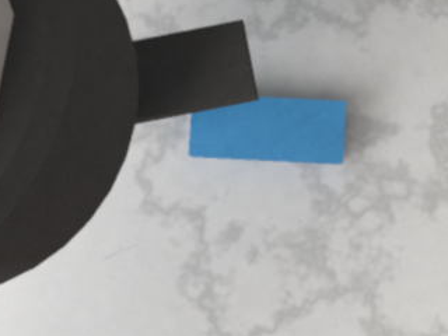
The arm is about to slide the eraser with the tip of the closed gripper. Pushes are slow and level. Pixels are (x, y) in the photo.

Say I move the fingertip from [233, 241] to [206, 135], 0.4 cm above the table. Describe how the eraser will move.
It slides, and turns clockwise by about 25° (seen from above).
